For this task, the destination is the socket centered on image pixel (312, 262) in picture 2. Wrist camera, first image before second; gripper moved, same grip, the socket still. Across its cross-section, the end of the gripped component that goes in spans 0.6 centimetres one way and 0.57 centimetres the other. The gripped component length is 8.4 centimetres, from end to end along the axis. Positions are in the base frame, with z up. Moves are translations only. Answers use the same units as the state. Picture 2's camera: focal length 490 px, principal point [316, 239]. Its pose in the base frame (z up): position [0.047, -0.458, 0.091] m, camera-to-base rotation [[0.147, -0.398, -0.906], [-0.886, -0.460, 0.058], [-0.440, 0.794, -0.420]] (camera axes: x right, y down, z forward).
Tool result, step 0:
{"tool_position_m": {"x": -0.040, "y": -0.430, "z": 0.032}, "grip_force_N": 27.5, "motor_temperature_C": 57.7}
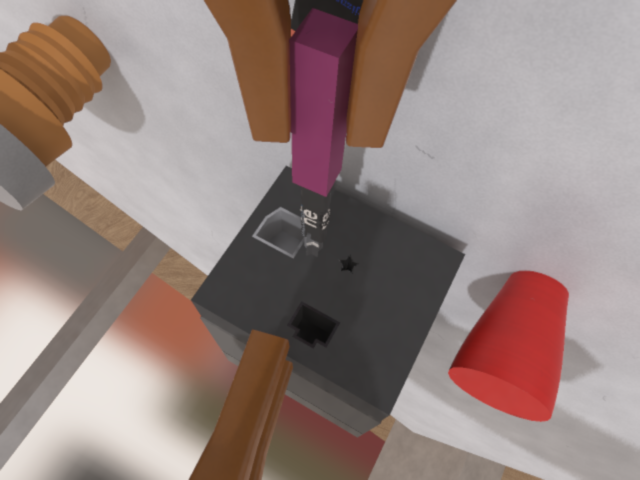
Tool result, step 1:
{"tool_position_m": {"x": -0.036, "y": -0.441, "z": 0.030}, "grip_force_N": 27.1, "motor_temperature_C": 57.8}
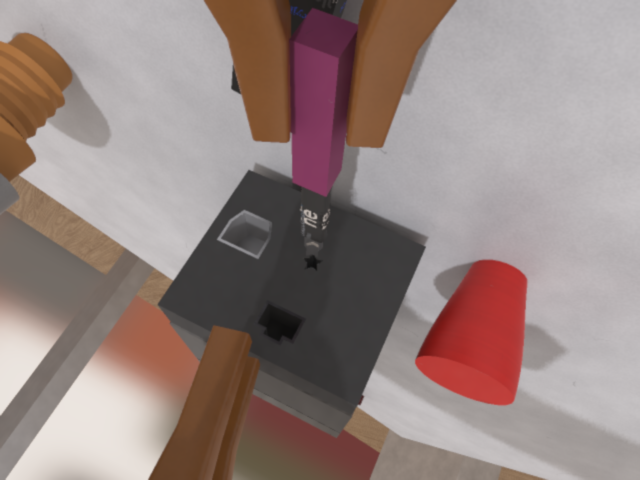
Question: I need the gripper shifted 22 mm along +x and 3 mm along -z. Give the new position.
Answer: {"x": -0.014, "y": -0.441, "z": 0.027}
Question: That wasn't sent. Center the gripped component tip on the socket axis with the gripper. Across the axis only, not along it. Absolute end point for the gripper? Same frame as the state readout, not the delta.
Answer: {"x": -0.036, "y": -0.441, "z": 0.030}
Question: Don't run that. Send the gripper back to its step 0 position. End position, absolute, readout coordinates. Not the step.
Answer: {"x": -0.040, "y": -0.430, "z": 0.032}
